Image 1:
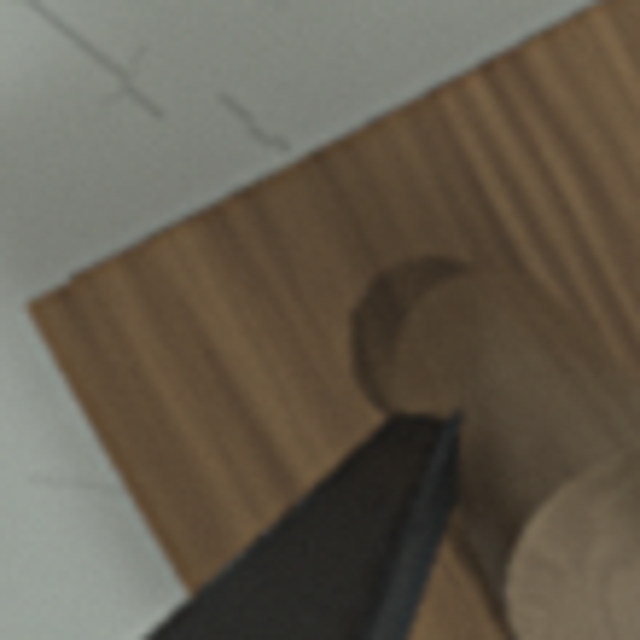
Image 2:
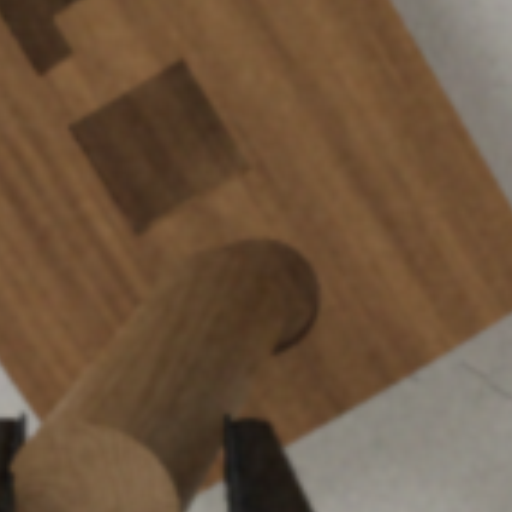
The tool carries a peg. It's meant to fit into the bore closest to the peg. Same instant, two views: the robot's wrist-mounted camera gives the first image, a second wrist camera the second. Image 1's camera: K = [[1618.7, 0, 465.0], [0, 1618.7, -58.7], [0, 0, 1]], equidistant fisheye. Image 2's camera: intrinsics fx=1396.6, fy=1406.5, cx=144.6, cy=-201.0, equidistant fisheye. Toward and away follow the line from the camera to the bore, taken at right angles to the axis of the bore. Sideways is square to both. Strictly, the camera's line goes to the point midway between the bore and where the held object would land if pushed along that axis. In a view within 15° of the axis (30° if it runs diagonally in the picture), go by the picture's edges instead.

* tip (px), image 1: (488, 358)
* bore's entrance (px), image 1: (436, 346)
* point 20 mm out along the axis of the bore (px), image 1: (405, 407)
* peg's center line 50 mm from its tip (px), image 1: (633, 564)
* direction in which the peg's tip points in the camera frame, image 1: [-0.17, -0.01, 0.99]
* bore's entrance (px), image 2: (256, 299)
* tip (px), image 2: (218, 310)
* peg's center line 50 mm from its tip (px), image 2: (101, 488)
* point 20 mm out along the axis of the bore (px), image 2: (269, 357)
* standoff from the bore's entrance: 3.5 mm
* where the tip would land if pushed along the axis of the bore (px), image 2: (217, 301)
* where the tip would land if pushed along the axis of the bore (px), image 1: (491, 348)
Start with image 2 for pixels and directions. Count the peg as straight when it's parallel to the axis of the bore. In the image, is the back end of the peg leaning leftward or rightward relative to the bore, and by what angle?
Leftward, 16°
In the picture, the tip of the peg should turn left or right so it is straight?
left
